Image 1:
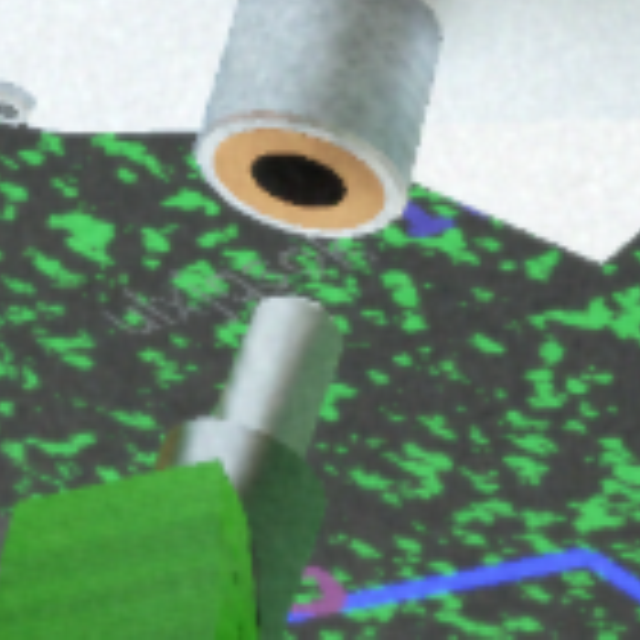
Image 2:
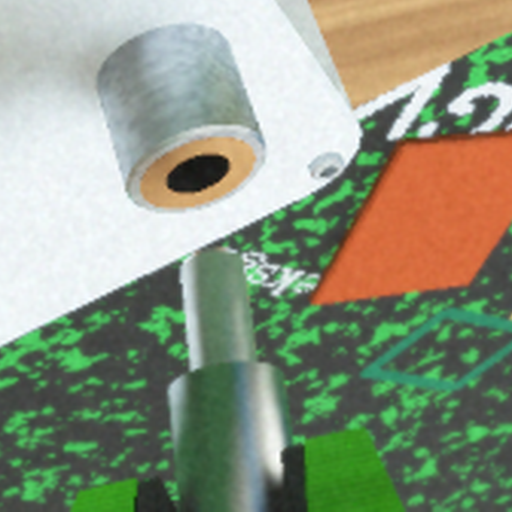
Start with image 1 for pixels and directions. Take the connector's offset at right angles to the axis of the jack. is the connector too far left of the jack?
no
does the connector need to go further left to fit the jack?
yes
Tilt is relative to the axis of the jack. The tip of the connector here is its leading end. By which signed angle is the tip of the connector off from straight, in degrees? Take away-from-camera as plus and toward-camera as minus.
+9.1°
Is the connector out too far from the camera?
No
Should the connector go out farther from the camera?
Yes
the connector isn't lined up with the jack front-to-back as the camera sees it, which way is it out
forward, toward the camera
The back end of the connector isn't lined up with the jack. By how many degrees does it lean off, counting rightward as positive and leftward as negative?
-5.8°
